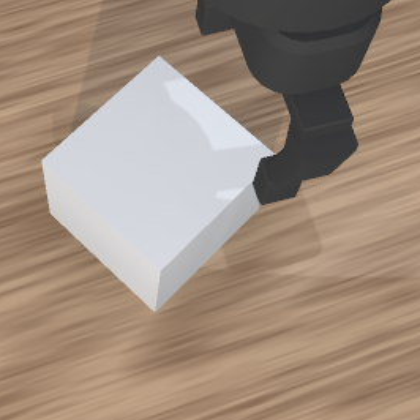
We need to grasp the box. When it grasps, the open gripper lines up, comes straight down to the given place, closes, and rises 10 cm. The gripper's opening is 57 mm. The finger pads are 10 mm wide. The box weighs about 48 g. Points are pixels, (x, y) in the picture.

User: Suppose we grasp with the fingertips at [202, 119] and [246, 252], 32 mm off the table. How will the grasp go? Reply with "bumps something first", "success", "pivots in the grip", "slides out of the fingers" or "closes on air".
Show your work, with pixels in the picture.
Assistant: Way in: a finger hits the box at [185, 79].
Answer: bumps something first
